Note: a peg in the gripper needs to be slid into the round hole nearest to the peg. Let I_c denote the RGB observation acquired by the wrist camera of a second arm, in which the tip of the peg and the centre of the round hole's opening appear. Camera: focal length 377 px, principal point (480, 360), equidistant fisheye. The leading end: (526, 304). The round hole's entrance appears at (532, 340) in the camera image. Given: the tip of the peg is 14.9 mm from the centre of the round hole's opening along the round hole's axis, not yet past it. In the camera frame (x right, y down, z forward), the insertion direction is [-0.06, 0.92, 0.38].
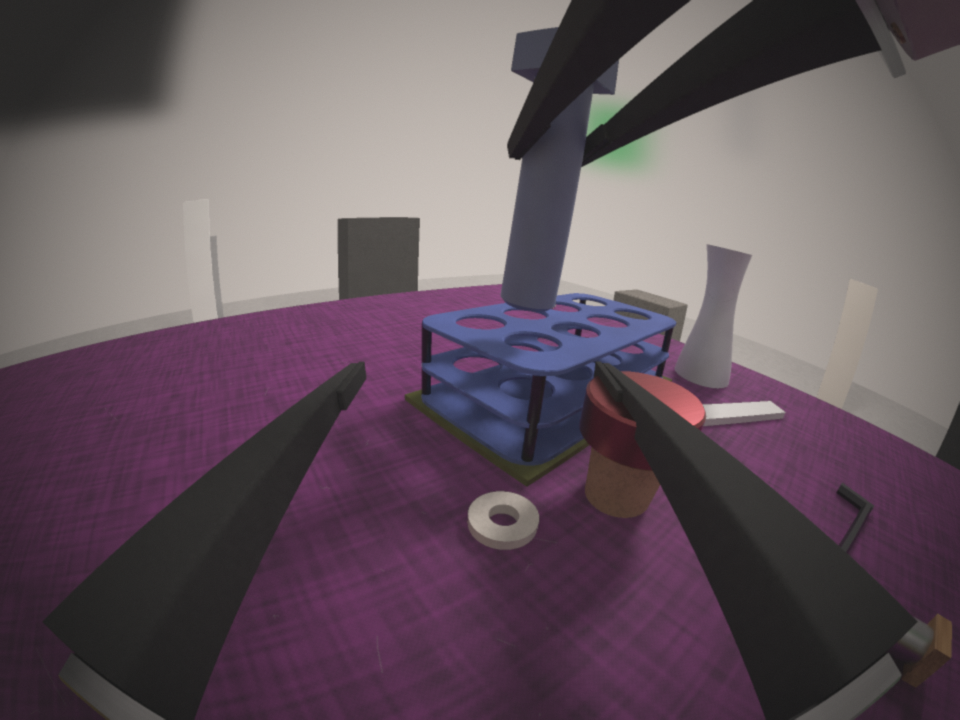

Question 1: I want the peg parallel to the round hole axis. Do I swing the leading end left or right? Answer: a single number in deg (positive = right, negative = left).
5

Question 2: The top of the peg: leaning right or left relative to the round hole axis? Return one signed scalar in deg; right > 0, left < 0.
5

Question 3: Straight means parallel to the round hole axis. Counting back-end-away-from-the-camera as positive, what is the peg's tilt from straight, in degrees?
-3 degrees

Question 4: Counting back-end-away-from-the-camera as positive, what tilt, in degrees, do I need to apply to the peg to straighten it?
3 degrees

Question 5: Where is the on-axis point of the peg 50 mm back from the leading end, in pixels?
(548, 182)

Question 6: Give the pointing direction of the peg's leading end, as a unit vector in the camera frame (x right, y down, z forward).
[-0.14, 0.89, 0.43]

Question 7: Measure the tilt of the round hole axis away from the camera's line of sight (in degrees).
71°

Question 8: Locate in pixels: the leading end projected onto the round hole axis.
(536, 306)

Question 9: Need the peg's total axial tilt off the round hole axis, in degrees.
5°
